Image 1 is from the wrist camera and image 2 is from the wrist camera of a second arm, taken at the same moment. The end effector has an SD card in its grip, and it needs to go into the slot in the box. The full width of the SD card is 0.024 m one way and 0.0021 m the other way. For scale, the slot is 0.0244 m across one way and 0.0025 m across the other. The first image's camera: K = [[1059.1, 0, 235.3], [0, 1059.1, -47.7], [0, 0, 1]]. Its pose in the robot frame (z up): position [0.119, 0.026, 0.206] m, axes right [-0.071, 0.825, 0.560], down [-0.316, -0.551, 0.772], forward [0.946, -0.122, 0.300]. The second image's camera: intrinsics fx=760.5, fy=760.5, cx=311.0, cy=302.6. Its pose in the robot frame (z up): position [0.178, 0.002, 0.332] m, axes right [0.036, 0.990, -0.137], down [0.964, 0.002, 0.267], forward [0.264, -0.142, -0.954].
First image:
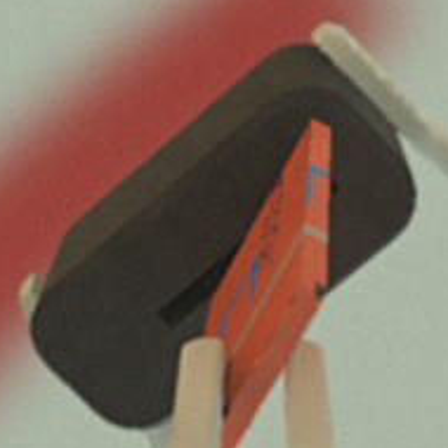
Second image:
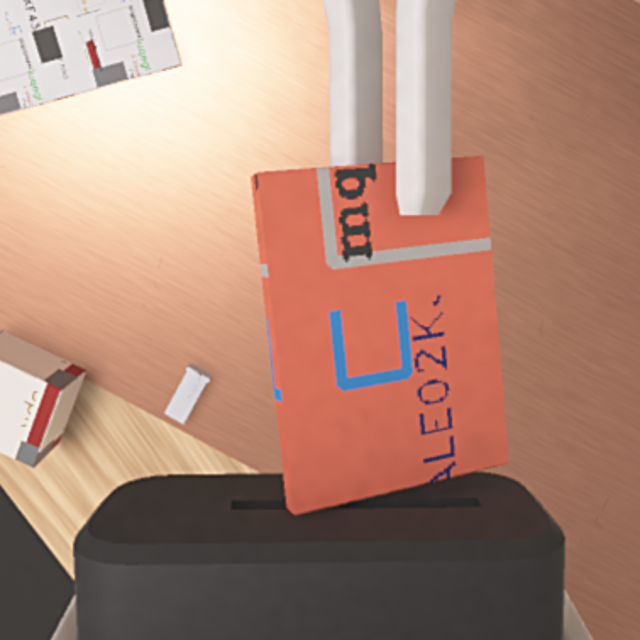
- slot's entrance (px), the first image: [246, 251]
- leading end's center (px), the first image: [269, 216]
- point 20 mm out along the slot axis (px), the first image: [244, 356]
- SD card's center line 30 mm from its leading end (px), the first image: [243, 399]
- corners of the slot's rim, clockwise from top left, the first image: [155, 313], [324, 172], [339, 188], [171, 329]
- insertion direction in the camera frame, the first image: [0.02, -0.19, 0.98]
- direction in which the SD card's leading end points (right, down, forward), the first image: [0.10, -0.23, 0.97]
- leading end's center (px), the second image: [402, 485]
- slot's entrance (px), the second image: [355, 503]
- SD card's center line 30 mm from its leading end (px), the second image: [374, 185]
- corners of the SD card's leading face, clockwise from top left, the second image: [287, 509], [497, 459], [509, 463], [294, 516]
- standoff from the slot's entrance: 1.1 mm
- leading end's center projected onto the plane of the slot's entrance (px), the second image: [402, 496]
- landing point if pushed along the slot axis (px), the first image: [269, 211]
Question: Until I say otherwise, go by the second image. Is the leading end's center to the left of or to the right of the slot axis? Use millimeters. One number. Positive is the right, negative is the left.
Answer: 4.7
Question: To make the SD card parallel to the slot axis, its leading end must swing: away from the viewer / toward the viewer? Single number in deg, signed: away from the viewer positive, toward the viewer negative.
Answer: 1
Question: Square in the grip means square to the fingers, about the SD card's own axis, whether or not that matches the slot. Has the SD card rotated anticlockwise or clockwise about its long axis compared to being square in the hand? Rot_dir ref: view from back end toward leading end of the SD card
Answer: clockwise
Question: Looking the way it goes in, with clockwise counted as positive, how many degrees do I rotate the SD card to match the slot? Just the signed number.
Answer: +22
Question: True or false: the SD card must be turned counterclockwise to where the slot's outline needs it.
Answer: False
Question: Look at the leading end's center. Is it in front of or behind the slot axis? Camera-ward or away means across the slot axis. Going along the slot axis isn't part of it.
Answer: behind
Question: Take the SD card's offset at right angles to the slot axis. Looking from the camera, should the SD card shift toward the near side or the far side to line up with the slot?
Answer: Near side
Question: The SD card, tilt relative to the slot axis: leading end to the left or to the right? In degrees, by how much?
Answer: right, 5 deg
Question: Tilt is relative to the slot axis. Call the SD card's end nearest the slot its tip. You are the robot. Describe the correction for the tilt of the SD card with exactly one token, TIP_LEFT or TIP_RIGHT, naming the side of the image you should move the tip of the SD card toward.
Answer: TIP_LEFT
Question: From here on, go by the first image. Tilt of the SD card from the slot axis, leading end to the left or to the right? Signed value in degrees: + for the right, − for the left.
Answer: 4
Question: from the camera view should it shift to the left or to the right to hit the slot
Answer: to the left
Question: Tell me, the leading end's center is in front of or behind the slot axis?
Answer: in front
